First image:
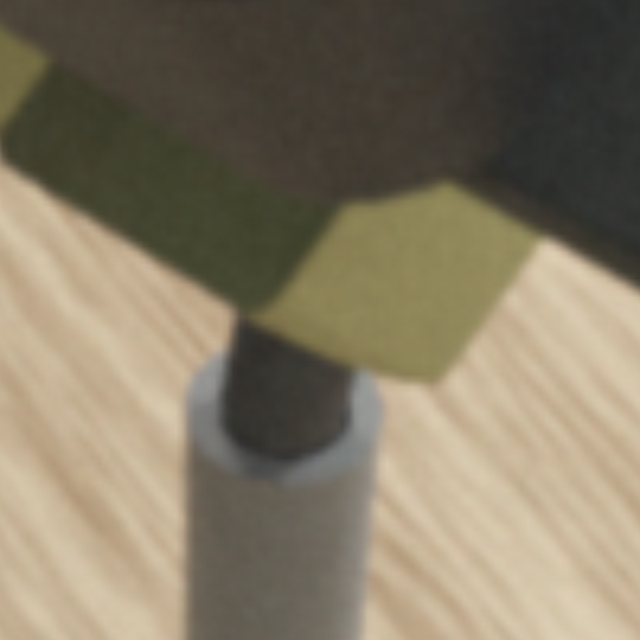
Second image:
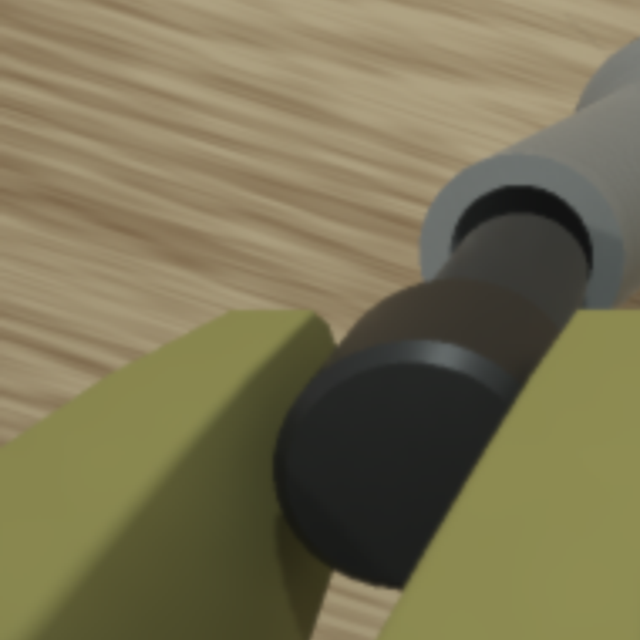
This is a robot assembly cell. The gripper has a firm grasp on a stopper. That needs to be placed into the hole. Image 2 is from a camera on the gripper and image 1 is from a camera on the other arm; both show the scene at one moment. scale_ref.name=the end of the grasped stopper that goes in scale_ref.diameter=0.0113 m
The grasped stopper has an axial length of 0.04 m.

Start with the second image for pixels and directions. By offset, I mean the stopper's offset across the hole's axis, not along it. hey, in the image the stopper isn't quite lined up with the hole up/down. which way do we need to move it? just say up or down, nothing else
up
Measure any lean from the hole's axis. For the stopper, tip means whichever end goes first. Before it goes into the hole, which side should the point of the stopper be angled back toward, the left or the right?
It should be angled back toward the right.
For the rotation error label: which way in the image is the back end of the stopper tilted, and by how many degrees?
Right, 11°
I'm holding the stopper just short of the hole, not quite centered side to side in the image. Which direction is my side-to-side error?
Rightward.
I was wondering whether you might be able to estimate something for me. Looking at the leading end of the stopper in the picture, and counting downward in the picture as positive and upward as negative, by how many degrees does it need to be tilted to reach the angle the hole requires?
+3°
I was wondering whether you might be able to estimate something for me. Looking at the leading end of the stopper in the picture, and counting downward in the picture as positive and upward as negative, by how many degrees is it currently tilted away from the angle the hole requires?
-3°
